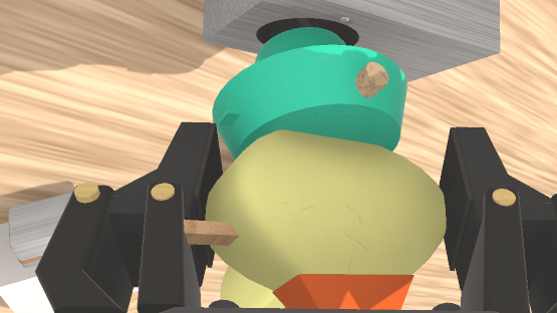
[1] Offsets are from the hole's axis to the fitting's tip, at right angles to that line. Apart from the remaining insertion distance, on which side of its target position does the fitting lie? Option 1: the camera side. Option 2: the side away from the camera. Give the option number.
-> 2
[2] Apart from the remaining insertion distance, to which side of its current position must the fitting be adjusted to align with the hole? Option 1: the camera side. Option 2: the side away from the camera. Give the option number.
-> 1
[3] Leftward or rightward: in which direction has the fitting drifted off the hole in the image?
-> Leftward
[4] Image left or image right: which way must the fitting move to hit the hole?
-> Image right
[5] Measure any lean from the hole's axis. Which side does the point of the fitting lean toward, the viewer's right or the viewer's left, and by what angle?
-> The viewer's left, 10°
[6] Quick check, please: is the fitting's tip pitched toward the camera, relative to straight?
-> No
